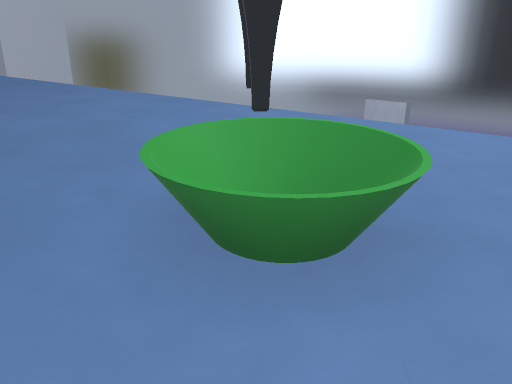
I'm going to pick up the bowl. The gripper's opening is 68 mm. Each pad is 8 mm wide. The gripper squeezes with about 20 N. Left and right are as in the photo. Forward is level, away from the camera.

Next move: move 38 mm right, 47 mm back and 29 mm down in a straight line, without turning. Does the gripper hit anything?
Yes.
